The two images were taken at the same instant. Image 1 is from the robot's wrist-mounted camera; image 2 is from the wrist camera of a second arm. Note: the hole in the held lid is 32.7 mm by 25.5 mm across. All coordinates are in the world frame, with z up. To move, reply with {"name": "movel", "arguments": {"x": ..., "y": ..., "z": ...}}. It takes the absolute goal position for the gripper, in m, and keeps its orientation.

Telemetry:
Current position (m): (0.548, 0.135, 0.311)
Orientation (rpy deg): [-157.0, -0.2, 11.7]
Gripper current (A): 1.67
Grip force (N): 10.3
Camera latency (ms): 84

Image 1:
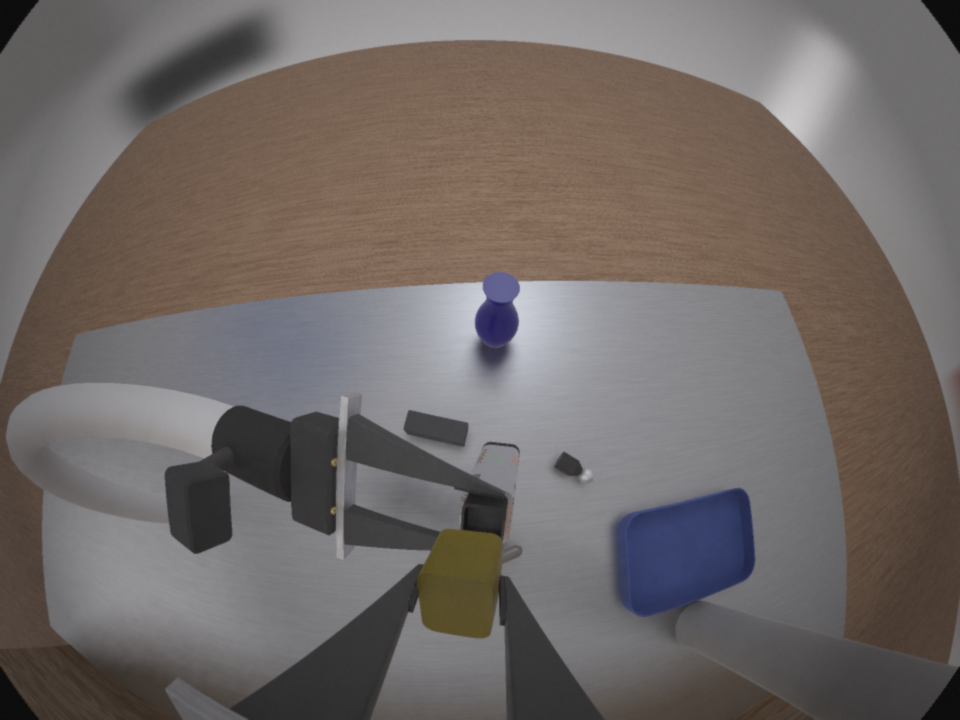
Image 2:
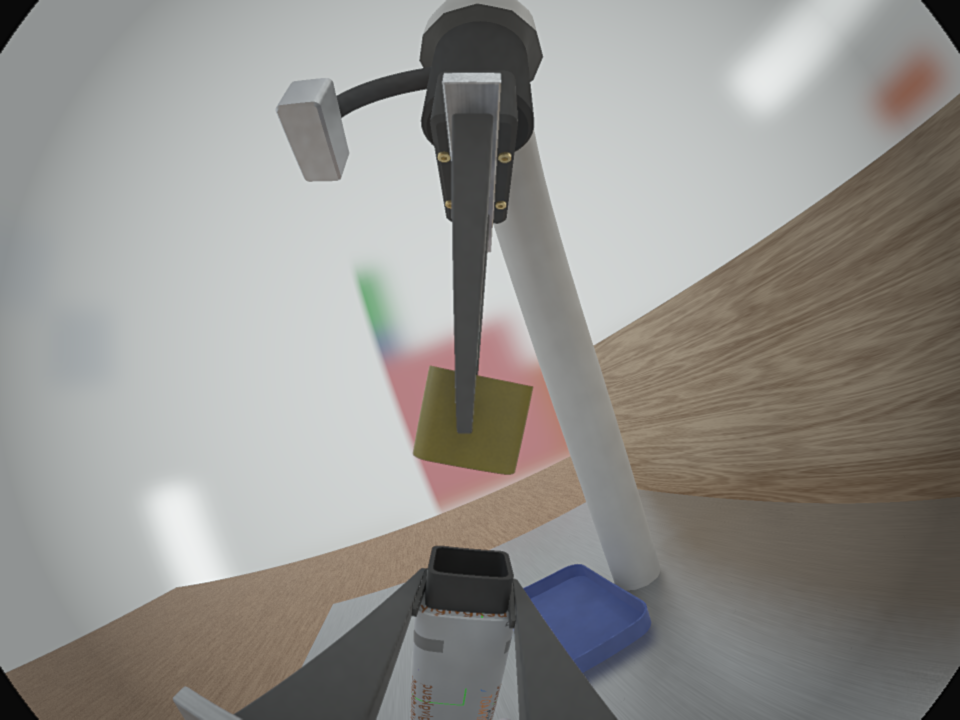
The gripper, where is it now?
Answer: (0.548, 0.135, 0.311)
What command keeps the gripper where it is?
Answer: {"name": "movel", "arguments": {"x": 0.548, "y": 0.135, "z": 0.311}}
